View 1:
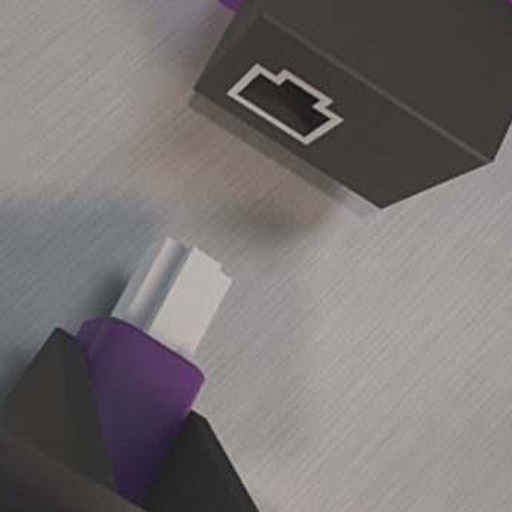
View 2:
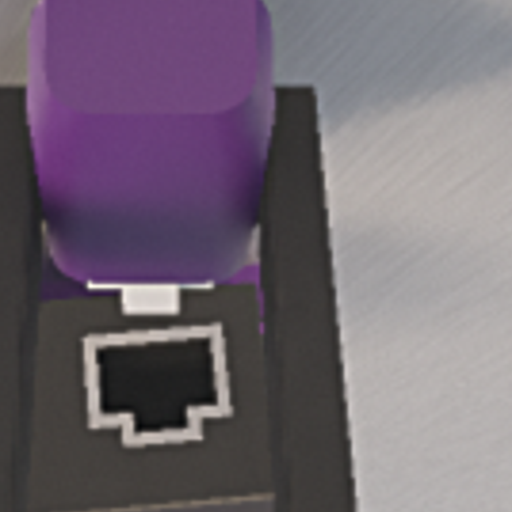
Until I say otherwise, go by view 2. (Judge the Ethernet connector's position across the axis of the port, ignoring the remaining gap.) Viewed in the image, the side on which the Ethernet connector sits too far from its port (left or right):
Left
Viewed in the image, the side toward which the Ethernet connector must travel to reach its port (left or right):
Right
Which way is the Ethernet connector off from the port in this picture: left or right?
left
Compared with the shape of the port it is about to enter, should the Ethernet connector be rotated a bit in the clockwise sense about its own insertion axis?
No
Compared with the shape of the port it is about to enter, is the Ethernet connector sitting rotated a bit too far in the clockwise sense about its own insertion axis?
Yes
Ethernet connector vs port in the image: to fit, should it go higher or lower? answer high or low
low
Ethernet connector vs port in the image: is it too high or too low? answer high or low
high
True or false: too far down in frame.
False
